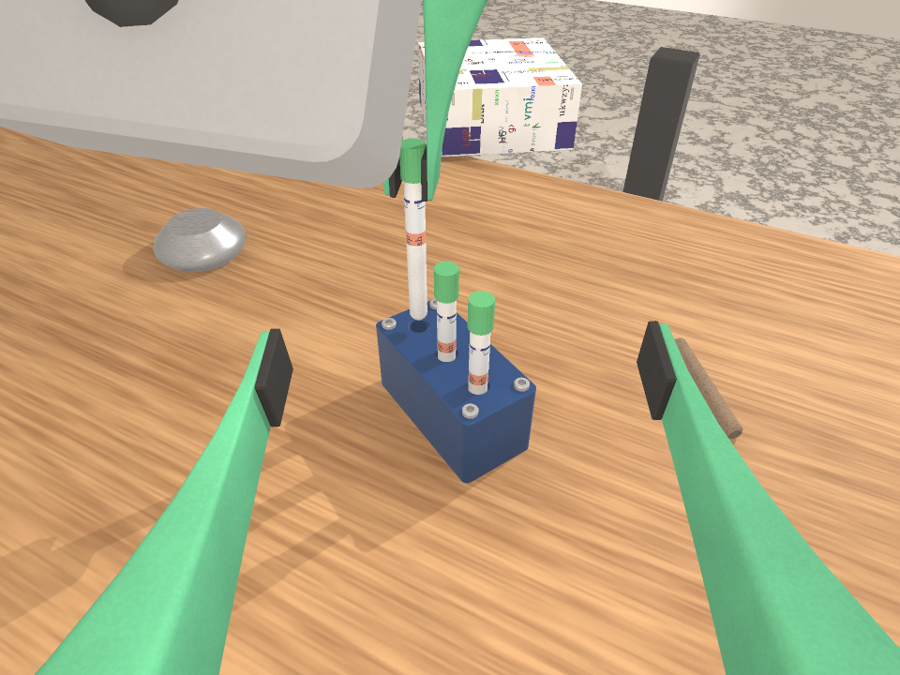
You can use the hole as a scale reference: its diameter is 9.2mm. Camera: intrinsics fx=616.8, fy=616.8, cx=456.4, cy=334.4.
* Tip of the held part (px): (418, 318)
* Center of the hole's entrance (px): (418, 325)
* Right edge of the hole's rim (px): (428, 324)
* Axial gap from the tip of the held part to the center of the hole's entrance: 6.5 mm
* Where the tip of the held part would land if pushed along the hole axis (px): (419, 328)
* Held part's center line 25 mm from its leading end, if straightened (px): (416, 274)
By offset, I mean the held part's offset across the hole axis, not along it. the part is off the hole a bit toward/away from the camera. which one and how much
toward, 2.4 mm
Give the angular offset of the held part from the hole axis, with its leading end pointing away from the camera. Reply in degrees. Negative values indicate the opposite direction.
-1
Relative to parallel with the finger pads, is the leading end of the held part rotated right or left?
Right
